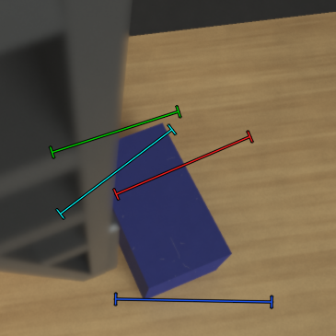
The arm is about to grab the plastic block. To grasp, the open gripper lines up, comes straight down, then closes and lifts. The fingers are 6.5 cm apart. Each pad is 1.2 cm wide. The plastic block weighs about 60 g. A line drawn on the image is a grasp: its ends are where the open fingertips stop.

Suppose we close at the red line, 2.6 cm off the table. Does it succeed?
No
